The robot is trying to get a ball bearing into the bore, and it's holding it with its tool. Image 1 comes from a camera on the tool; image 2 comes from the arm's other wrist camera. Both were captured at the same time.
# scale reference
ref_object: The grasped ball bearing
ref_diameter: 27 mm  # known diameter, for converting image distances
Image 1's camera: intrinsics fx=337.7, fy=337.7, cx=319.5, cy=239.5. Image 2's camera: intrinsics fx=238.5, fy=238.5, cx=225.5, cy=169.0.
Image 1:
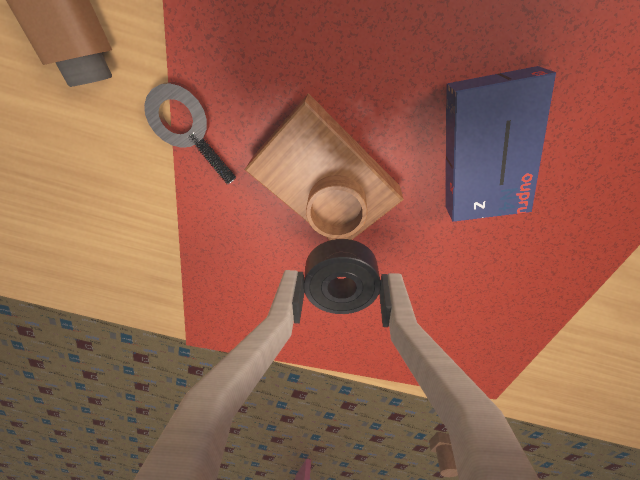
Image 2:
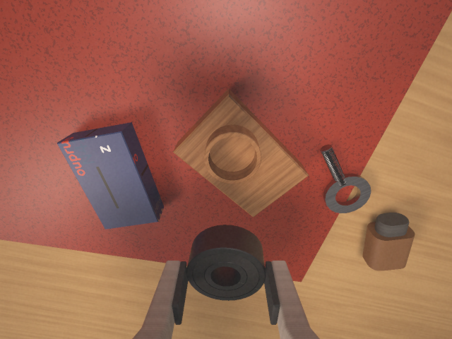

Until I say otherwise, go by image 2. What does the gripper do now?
Swing the ball bearing's tail end 3° right, pivoting on its leading end. Move the ball bearing 3.8 mm right and 10.4 mm to the near side. Then slide it straight in.
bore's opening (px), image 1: (336, 213)
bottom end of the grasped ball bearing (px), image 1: (341, 268)
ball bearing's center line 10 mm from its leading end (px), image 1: (342, 286)
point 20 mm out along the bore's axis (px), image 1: (335, 234)
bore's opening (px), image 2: (232, 159)
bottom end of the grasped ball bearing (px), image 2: (227, 251)
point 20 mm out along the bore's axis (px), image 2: (233, 177)
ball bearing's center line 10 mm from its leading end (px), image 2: (225, 274)
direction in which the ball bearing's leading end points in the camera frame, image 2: [0.05, -0.48, 0.88]
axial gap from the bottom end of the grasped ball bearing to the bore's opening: 57.7 mm
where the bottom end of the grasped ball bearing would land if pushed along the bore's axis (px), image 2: (226, 175)
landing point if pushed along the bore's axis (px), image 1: (343, 196)
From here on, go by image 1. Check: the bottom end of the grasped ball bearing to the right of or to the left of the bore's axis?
right
